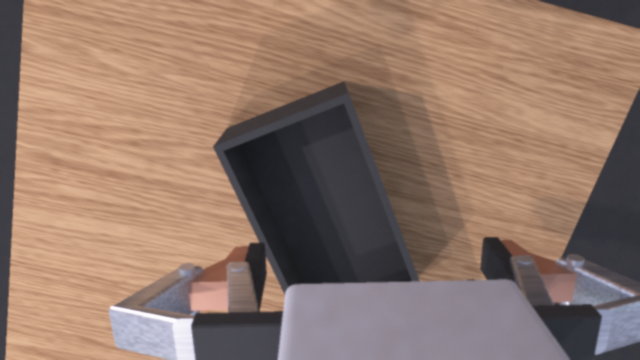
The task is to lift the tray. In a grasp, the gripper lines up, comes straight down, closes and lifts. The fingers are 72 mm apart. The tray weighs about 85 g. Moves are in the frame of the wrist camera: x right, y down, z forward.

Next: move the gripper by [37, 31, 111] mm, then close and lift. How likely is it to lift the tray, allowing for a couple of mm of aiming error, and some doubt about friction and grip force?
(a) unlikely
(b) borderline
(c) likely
a
